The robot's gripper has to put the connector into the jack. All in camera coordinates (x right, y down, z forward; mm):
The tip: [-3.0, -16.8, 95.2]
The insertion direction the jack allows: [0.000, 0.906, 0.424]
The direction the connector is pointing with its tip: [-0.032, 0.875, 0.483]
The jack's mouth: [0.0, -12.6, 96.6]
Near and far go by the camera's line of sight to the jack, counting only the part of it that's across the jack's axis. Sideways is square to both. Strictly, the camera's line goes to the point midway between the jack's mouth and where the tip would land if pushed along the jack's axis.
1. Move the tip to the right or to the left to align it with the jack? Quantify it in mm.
2.9 mm right

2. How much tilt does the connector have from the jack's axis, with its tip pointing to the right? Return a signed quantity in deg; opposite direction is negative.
-2

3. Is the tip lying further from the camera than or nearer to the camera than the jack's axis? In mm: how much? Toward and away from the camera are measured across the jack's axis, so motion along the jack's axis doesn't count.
0.6 mm further

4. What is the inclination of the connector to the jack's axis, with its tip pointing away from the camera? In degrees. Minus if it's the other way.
4
